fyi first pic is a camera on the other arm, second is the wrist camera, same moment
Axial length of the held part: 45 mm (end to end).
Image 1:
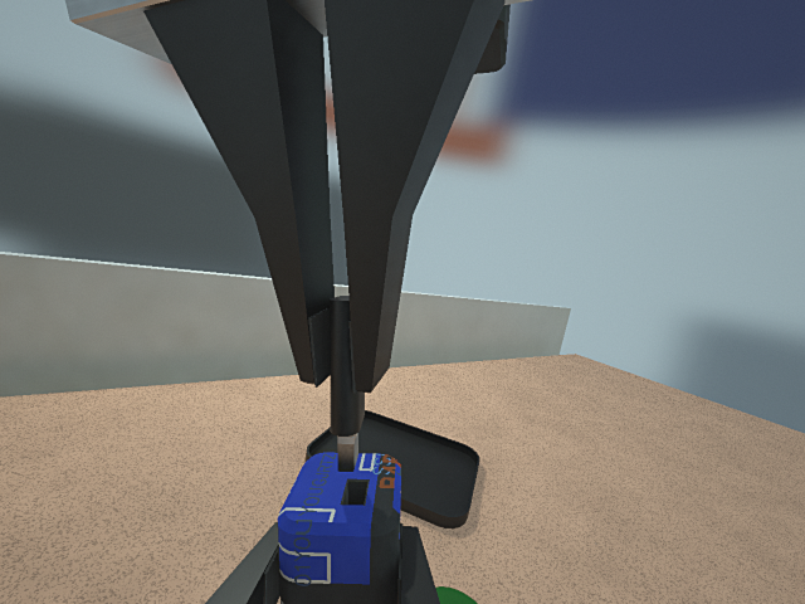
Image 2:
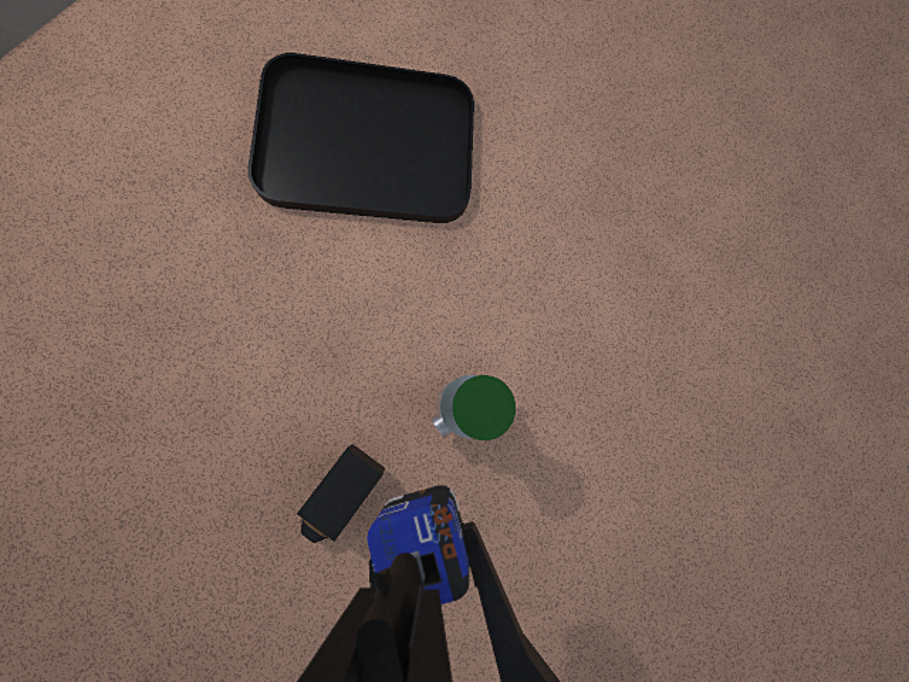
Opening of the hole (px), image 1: (355, 491)
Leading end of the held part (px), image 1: (348, 463)
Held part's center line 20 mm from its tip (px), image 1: (348, 391)
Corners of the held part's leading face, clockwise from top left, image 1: (343, 455), (358, 456), (353, 472), (337, 471)
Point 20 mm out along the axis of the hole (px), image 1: (355, 418)
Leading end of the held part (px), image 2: (415, 565)
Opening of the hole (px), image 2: (428, 569)
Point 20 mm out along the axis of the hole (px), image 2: (421, 606)
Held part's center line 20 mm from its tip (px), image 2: (403, 598)
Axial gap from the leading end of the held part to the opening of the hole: 5 mm
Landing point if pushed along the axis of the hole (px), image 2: (417, 557)
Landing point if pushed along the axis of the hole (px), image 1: (348, 479)

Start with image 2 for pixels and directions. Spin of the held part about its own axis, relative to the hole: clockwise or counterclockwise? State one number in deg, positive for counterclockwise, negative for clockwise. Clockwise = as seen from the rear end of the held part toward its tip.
0

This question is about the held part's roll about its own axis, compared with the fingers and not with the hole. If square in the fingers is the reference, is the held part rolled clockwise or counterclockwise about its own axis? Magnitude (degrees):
16° counterclockwise

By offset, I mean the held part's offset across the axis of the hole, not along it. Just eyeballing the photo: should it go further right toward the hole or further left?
It should go further right.

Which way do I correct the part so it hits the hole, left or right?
right

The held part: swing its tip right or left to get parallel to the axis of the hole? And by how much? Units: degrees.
1° left

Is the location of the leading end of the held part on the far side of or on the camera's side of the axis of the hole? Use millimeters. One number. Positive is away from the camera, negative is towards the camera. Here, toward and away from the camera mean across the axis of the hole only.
-2

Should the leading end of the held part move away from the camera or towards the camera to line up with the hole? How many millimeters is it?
2 mm away

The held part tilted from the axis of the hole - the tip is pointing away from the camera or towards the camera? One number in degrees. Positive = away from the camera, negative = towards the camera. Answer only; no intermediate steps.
2

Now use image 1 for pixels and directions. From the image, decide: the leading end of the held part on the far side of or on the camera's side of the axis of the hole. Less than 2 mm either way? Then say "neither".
Far side

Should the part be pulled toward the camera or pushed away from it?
pulled

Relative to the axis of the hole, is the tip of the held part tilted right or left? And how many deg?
0°
